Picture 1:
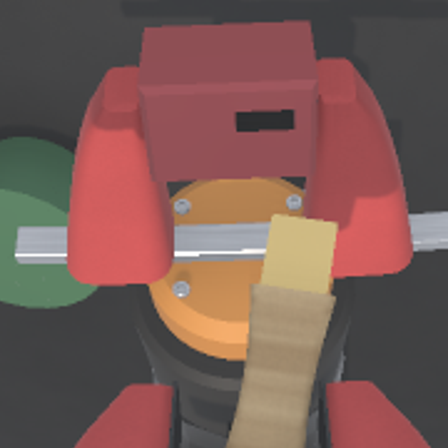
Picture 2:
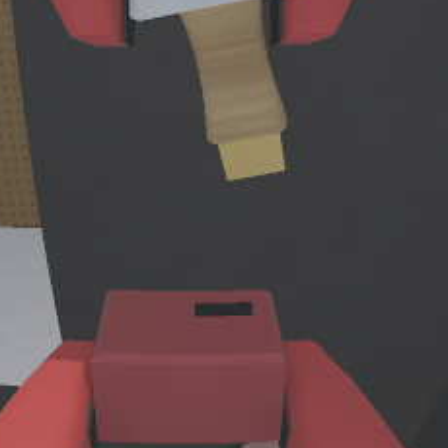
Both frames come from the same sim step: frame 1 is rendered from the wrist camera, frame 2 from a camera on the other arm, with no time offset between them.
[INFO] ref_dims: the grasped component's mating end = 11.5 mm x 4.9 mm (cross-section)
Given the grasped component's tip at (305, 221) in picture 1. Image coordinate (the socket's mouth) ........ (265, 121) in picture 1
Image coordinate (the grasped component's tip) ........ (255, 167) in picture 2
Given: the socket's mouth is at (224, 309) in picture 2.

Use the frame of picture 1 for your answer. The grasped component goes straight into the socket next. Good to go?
Not yet. Tilt the grasped component's rear end 13.5 degrees to the right and 29.0 degrees toward the viewer, pivoting on its tip. Move the grasped component 5.9 mm to the left and 2.8 mm away from the viewer. Then slide it straight in.

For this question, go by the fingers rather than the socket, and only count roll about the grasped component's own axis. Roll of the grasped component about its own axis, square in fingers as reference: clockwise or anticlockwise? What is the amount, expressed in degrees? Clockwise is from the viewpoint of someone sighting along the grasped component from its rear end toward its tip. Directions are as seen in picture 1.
3.2 degrees anticlockwise
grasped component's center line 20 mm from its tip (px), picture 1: (286, 332)
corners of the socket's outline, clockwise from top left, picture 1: (235, 112), (295, 109), (294, 129), (236, 132)
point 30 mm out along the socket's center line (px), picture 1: (272, 232)
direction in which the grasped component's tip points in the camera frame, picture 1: [0.18, -0.90, 0.40]
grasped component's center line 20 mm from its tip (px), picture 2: (239, 93)
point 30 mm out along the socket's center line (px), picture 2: (226, 174)
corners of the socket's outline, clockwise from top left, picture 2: (194, 302), (252, 302), (254, 315), (194, 316)
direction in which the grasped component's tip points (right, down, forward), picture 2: [0.20, 0.76, 0.61]
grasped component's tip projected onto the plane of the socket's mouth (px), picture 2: (250, 301)
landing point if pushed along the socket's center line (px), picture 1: (293, 108)

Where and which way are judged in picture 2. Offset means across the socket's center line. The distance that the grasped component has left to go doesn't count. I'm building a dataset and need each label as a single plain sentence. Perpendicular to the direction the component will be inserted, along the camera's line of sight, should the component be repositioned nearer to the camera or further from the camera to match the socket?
It should be repositioned nearer to the camera.

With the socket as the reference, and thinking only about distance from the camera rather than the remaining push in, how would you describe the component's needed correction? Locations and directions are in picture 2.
Closer to the camera
